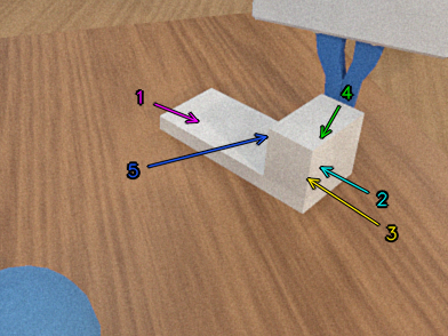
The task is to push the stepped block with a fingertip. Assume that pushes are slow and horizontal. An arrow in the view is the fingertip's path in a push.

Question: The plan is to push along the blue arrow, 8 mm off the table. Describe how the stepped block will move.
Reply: It slides, and turns clockwise by about 35° (seen from above).
